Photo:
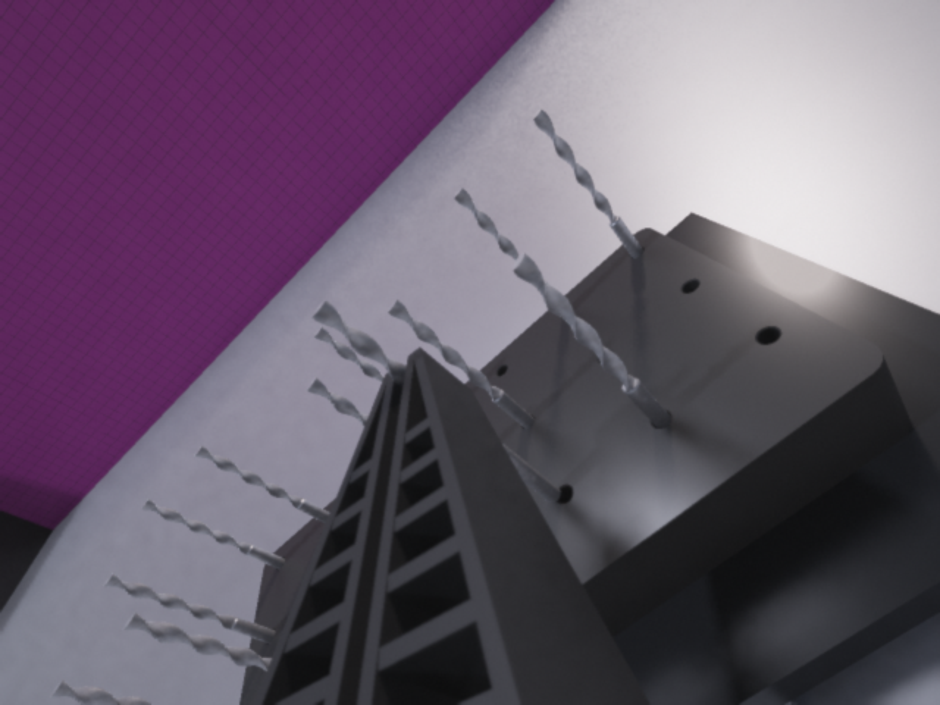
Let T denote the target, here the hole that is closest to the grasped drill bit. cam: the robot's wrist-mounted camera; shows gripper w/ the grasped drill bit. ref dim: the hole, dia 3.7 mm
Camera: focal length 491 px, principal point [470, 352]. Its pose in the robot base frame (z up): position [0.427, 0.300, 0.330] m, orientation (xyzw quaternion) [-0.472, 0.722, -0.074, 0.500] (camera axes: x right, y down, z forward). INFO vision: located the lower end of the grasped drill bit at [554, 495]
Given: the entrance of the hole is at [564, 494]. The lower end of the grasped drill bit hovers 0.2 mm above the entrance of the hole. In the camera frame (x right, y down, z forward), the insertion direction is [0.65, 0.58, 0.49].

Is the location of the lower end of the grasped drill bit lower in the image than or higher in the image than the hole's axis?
lower
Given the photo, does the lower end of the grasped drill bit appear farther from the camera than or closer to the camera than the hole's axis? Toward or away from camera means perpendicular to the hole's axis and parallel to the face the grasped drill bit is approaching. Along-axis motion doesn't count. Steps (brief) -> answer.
Leading end at [554, 495], hole at [564, 494]
Gap along the axis ≈ 0.2 mm
Pushed straight in, it lands at [555, 496]
Its miss has a component of 6.5 px farther from the camera
Scale that way ≈ 3.93 px/mm
Offset = 6.5 / 3.93 = 1.7 mm
Final answer: farther
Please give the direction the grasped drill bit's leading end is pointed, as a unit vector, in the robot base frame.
[-0.03, 0.00, -1.00]
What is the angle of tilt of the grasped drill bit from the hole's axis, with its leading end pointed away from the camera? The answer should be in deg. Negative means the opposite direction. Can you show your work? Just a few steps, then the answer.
If it were straight, the grasped drill bit would be seen about 43° from end-on
It's seen about 44° from end-on
Its back end leans 44 - 43 = 1° farther from the camera, so its leading end points closer to the camera
Final answer: -1
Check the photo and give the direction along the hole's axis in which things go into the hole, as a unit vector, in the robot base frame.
[0.00, 0.00, -1.00]
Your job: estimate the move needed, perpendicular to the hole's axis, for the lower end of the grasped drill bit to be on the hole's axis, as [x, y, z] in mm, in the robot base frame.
[-0.6, -2.1, 0.0]
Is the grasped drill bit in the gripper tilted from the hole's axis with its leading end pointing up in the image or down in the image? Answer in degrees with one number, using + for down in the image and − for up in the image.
1
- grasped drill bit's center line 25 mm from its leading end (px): [471, 429]
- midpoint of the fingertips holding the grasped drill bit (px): [429, 382]
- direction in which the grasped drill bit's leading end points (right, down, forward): [0.66, 0.59, 0.47]
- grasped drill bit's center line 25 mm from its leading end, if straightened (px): [471, 432]
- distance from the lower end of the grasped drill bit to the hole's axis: 2.2 mm
